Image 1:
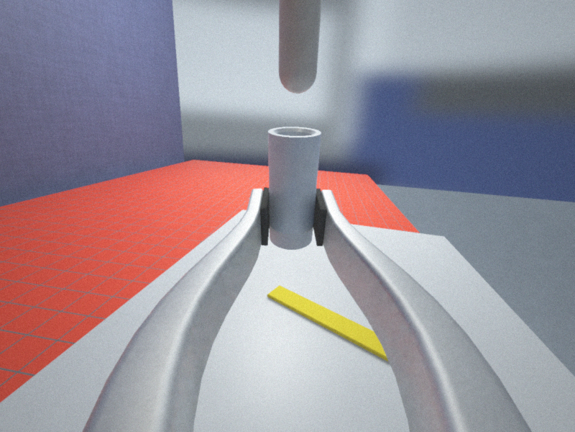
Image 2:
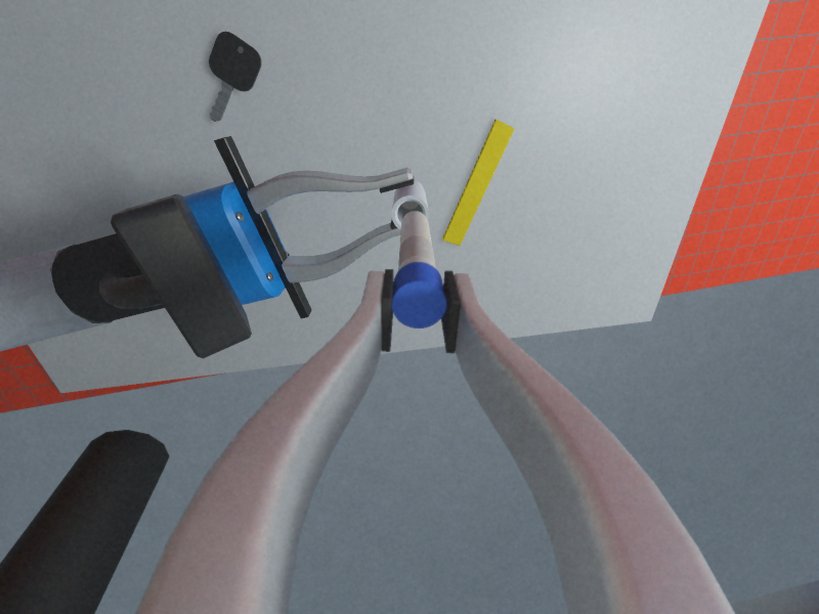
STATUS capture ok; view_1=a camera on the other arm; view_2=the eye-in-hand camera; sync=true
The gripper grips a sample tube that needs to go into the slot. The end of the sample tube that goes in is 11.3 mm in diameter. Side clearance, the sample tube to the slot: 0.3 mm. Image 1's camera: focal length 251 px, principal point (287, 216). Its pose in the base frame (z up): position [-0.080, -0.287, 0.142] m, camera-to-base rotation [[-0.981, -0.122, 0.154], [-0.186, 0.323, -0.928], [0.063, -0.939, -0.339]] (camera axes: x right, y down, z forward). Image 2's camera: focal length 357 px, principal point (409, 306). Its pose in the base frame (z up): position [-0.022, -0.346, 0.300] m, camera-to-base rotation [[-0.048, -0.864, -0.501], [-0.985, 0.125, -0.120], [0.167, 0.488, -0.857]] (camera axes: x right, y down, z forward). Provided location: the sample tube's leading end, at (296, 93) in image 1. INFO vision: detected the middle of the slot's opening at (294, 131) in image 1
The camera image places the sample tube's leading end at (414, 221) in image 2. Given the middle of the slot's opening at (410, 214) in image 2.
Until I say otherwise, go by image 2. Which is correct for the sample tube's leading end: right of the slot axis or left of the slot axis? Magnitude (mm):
1.9 mm right
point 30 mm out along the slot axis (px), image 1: (298, 13)
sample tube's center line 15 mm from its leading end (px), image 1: (299, 33)
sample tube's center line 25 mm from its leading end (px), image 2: (415, 240)
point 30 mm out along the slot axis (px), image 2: (410, 235)
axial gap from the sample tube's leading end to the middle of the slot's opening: 11.1 mm
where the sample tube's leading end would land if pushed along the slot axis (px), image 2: (414, 214)
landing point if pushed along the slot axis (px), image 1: (295, 130)
